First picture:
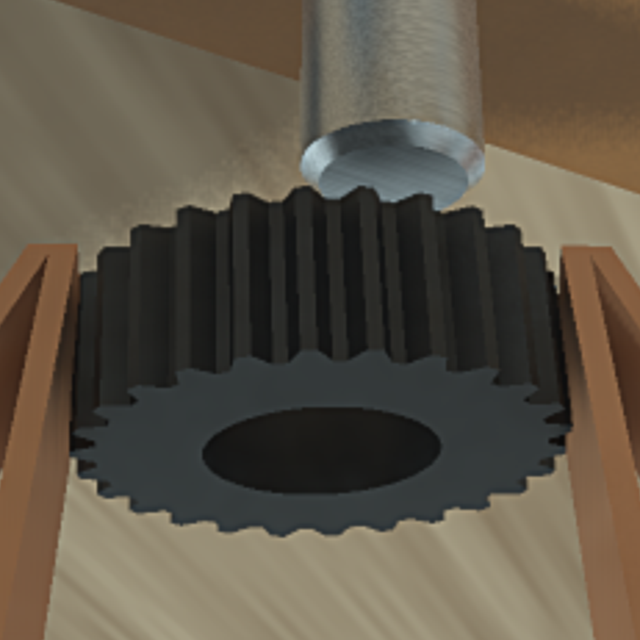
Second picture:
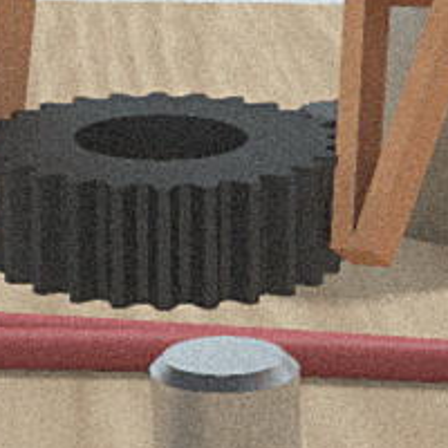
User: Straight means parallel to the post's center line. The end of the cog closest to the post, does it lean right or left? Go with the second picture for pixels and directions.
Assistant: It leans left.

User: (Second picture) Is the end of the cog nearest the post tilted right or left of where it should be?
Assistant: left

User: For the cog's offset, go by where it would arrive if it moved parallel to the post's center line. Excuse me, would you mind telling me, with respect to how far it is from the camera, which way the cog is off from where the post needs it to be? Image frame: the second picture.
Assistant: Too far from the camera

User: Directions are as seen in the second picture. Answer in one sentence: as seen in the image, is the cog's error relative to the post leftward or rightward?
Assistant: Its error is leftward.

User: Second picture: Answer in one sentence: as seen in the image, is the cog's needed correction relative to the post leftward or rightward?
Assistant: Its needed correction is rightward.

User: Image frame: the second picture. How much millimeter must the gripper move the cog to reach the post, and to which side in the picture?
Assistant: 5.0 mm to the right

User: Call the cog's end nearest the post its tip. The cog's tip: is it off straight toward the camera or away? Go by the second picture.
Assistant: Away, by 1.6°.
